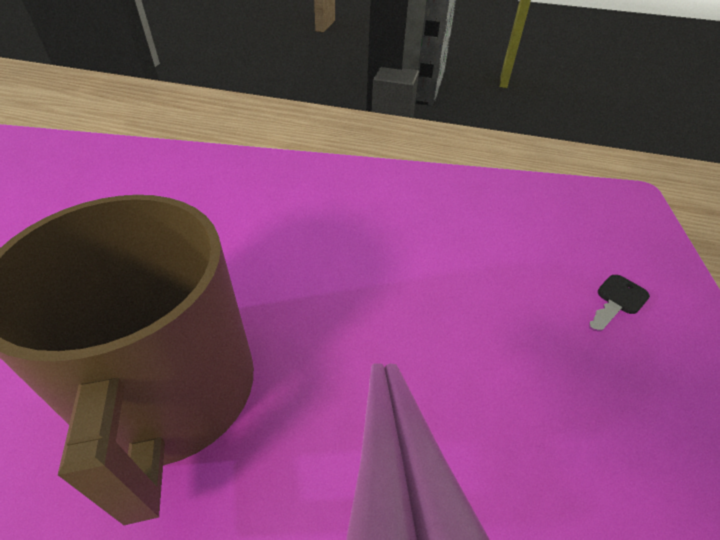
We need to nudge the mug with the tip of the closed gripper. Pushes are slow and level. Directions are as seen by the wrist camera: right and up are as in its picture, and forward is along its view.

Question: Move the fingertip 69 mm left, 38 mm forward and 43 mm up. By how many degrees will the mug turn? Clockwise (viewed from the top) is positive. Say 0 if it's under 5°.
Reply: -16

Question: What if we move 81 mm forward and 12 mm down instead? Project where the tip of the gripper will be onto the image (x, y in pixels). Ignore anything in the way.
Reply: (375, 359)

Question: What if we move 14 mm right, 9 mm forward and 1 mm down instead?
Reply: (424, 369)

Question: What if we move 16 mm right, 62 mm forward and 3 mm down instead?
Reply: (411, 347)

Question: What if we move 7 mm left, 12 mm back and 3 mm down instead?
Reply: (363, 394)
